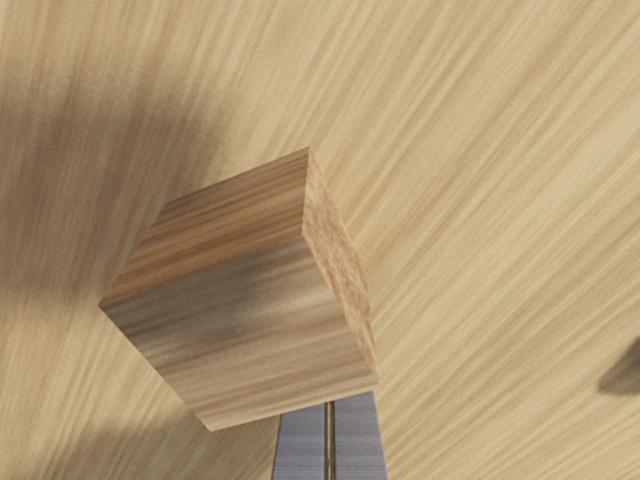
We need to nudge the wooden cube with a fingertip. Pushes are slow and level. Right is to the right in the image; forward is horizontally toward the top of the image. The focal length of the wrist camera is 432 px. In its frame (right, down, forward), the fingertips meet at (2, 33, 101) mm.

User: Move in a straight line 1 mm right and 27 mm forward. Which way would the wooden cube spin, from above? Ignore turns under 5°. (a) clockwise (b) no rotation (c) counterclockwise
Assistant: c
